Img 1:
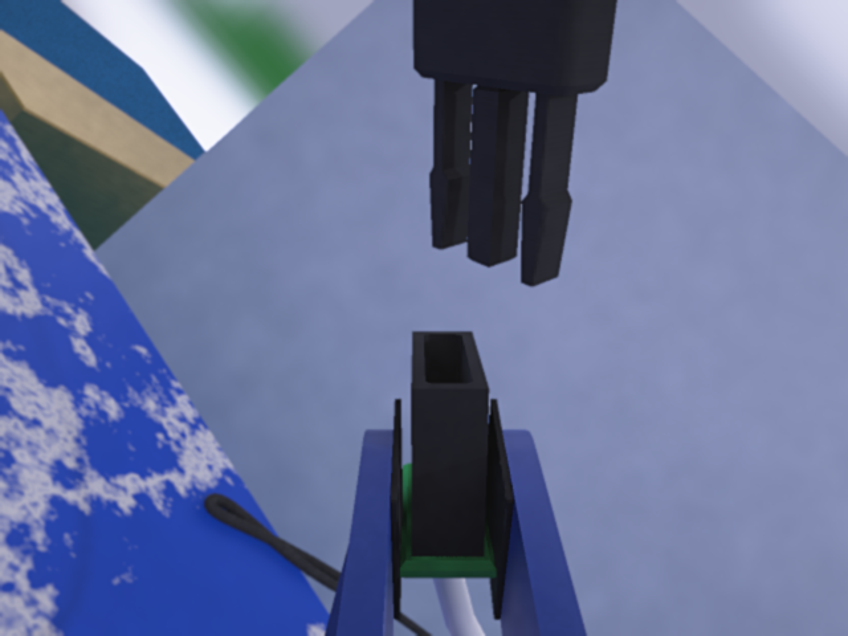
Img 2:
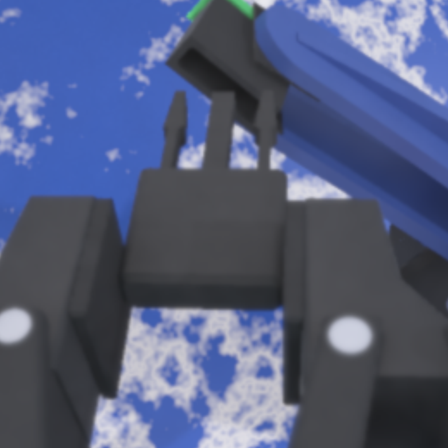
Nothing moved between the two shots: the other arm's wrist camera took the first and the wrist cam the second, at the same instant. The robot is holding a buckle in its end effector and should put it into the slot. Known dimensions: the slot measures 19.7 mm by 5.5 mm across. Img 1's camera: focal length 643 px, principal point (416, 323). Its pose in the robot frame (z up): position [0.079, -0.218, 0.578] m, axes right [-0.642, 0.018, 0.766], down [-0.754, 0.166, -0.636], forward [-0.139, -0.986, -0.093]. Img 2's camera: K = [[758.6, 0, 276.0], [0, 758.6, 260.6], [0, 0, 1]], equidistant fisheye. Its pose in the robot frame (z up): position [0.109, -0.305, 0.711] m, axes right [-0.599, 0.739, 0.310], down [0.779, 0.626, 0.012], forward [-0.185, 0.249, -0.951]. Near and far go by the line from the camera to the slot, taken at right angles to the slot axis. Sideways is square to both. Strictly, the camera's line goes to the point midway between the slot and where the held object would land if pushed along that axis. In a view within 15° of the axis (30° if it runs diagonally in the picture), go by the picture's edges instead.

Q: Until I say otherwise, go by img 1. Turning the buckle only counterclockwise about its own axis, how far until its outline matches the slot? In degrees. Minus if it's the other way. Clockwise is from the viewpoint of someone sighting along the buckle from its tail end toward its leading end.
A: -40
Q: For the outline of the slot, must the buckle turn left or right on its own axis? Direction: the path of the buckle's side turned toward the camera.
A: Left
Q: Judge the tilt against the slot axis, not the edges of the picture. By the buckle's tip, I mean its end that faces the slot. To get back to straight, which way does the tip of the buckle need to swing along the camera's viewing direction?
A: Toward the camera
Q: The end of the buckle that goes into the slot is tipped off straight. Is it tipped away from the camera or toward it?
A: away
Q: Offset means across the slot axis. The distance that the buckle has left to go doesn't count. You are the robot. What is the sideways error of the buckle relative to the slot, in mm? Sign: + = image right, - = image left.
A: +5 mm
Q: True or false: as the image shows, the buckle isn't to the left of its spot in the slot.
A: True
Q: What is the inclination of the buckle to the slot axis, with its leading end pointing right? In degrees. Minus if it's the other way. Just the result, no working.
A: -1
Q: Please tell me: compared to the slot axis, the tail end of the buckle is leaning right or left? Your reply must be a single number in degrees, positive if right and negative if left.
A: 1
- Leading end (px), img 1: (491, 260)
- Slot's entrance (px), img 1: (445, 356)
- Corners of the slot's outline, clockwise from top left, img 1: (423, 334), (461, 334), (473, 383), (425, 383)
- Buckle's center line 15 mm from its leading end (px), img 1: (498, 135)
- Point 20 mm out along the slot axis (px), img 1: (447, 196)
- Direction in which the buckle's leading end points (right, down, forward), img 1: [0.00, 0.89, 0.46]
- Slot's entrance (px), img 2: (222, 86)
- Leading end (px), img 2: (224, 100)
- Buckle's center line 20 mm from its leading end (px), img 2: (214, 179)
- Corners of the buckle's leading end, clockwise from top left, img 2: (174, 90), (272, 90), (273, 111), (177, 111)
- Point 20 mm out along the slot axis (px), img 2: (195, 142)
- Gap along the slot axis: 1.2 cm
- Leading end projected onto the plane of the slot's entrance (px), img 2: (239, 68)
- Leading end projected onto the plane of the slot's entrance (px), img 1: (488, 355)
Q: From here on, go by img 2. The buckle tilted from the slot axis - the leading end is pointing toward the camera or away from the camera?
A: Toward
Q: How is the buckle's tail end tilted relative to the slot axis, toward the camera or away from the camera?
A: Away
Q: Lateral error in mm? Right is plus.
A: 1 mm
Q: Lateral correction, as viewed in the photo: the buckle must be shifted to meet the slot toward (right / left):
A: Left
